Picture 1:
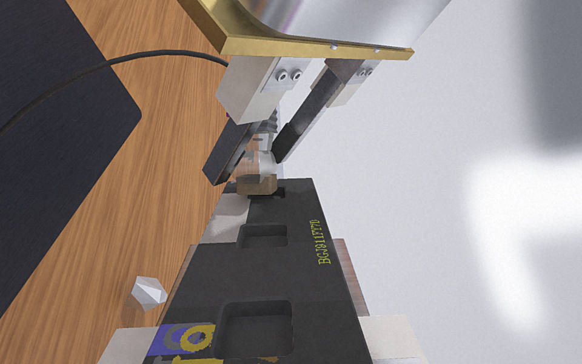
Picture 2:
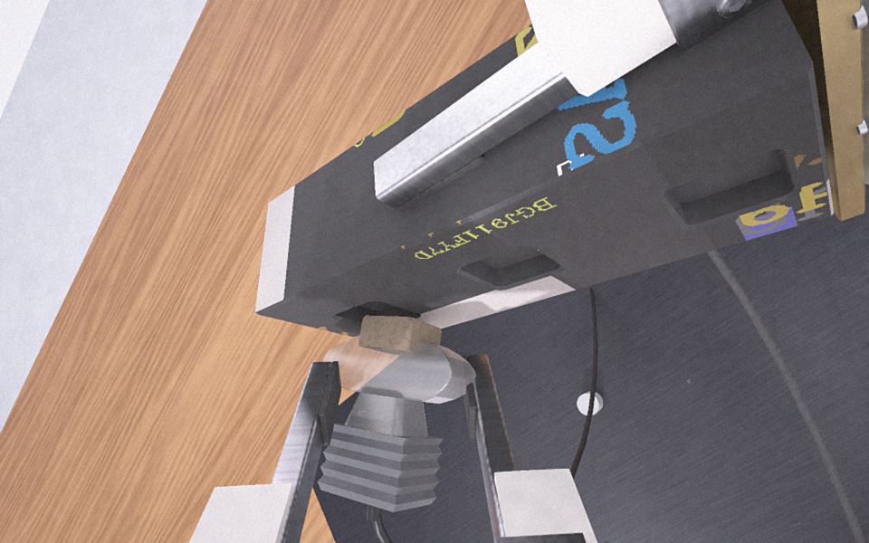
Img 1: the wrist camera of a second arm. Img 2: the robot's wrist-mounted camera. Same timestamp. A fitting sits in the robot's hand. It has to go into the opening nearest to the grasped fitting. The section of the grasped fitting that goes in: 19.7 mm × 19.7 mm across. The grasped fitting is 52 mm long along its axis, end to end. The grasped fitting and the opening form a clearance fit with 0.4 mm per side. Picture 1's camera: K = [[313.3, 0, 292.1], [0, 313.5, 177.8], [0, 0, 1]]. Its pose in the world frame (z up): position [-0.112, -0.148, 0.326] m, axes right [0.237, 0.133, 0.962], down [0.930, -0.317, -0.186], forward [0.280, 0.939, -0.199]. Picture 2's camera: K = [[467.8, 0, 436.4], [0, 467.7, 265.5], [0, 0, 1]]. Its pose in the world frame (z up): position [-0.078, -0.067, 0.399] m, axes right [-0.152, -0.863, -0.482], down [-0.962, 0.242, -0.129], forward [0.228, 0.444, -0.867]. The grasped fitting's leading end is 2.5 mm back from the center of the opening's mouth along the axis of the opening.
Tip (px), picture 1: [257, 192]
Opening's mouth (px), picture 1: [267, 191]
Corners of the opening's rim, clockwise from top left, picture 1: [251, 186], [284, 185], [285, 197], [248, 199]
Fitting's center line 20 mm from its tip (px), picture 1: [256, 157]
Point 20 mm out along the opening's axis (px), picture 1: [265, 159]
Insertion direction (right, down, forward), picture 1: [0.02, 0.95, 0.32]
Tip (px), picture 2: [403, 322]
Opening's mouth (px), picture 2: [377, 316]
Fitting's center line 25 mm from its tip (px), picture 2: [391, 401]
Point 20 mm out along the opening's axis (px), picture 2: [376, 377]
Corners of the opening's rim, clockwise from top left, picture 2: [332, 317], [375, 300], [421, 315], [378, 329]
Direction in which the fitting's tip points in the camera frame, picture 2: [0.13, -0.95, 0.27]
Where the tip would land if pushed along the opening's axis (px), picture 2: [403, 314]
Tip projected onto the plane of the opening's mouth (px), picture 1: [258, 196]
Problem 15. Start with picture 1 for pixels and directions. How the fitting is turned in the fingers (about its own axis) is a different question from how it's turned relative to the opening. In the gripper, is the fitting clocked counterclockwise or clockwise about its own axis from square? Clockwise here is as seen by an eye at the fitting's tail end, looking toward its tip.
Counterclockwise
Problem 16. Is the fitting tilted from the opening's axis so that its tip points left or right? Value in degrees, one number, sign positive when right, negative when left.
-0.9
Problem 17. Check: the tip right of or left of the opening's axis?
Left
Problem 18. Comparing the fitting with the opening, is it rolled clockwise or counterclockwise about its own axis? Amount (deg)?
9.8 degrees clockwise
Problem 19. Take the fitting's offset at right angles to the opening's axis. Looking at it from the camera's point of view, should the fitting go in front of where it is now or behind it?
behind
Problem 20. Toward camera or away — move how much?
6.5 mm away from the camera.
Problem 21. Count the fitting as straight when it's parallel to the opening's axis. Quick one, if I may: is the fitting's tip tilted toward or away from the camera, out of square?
Toward
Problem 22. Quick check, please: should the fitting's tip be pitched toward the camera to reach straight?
No
